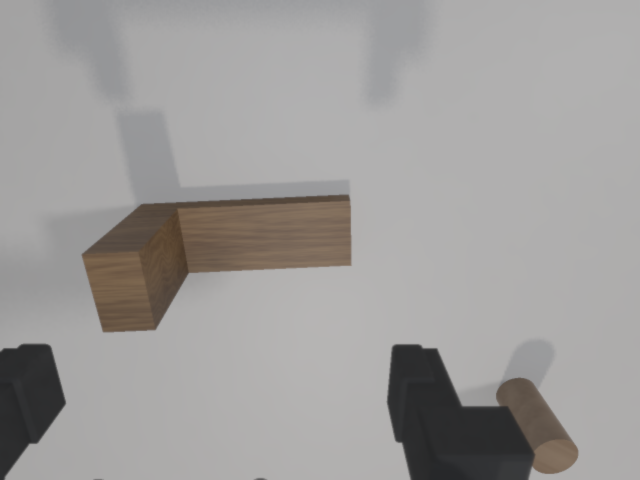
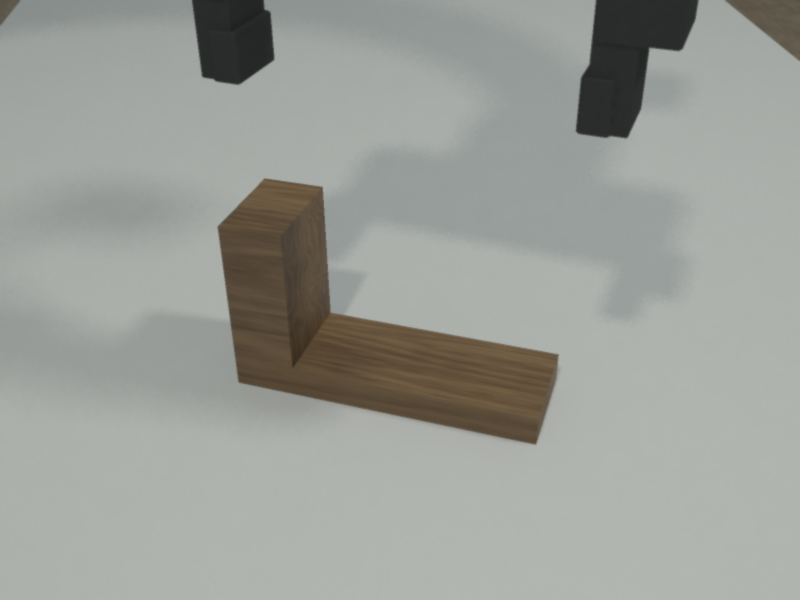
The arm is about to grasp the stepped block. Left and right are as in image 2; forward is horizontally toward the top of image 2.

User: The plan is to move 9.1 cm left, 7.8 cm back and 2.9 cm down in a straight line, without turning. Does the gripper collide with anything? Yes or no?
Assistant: No
